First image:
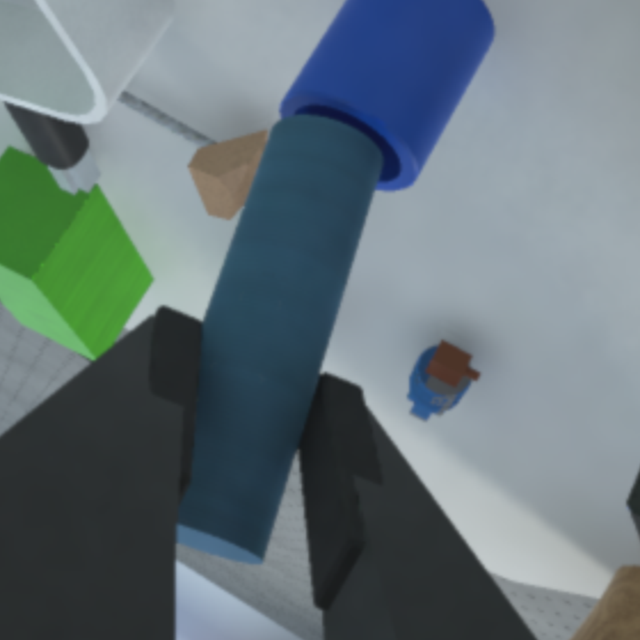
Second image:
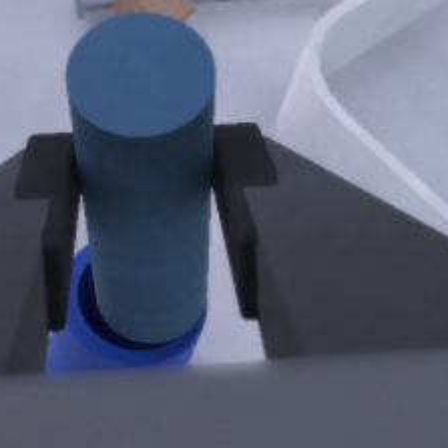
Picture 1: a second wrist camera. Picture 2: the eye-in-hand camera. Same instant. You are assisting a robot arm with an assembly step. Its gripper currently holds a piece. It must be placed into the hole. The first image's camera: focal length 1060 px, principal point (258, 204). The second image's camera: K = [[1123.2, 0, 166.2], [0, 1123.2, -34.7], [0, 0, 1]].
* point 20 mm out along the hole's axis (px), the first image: (280, 255)
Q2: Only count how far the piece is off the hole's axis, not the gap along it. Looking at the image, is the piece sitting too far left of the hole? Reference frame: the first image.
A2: Yes
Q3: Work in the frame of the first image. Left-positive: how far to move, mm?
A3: -2.2 mm
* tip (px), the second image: (151, 288)
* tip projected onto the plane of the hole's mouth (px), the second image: (149, 296)
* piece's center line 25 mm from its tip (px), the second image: (147, 210)
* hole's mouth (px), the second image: (135, 295)
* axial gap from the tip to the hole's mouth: 2.3 mm
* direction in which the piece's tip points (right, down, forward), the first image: [0.30, -0.86, 0.42]
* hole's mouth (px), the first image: (346, 144)
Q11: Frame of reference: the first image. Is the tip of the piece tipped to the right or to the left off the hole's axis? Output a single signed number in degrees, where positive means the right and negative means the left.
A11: -11
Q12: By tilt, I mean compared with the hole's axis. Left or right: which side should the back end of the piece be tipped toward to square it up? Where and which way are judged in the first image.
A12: Left
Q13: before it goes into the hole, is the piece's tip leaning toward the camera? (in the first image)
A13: no
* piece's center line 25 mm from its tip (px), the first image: (275, 302)
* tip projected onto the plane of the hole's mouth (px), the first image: (333, 136)
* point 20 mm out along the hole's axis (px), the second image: (156, 224)
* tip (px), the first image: (326, 148)
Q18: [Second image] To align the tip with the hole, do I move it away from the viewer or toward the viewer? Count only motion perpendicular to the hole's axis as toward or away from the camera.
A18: toward
